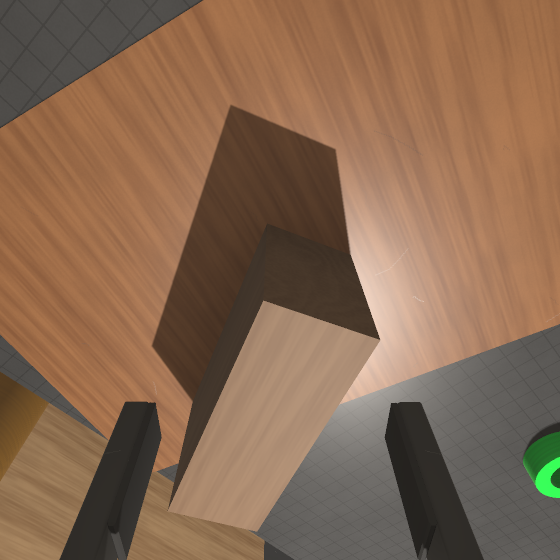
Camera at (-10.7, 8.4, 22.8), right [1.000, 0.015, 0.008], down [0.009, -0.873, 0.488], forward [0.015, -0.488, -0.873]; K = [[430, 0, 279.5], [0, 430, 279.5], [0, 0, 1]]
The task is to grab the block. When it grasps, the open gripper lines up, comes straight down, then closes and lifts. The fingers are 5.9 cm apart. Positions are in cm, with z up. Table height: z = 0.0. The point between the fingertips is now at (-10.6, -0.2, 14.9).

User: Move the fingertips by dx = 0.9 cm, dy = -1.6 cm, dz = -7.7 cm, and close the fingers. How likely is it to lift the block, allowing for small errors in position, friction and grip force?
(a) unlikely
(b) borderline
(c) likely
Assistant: a
